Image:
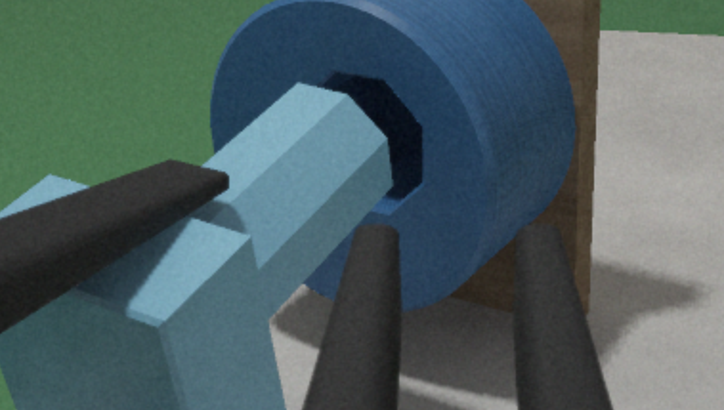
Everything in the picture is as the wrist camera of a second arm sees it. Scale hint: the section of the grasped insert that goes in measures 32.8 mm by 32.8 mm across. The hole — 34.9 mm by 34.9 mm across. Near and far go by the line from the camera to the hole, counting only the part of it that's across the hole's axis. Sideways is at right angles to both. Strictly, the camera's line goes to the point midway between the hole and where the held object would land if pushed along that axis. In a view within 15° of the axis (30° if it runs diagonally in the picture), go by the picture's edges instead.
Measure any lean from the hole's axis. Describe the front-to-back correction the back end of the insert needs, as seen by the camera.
Leaning toward the camera

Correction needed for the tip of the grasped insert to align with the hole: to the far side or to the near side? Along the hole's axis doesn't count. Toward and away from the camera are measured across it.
Far side

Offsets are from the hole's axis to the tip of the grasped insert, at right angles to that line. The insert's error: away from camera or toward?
Toward the camera.

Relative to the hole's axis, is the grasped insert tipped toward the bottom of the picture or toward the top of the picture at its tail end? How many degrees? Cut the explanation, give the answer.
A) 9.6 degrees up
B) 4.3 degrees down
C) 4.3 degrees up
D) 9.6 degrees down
D

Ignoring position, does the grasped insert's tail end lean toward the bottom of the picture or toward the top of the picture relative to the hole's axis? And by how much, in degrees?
Down, 9.6 degrees

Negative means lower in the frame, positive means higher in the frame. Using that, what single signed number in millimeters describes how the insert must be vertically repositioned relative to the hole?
-3.2 mm
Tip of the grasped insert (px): [333, 144]
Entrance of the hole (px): [360, 143]
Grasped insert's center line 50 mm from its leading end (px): [205, 268]
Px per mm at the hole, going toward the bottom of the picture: 4.0
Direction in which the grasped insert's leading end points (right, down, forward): [0.47, -0.53, 0.71]
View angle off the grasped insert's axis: 48.5 degrees
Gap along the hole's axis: 12.9 mm
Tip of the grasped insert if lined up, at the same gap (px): [331, 161]
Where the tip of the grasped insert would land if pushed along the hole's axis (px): [363, 126]
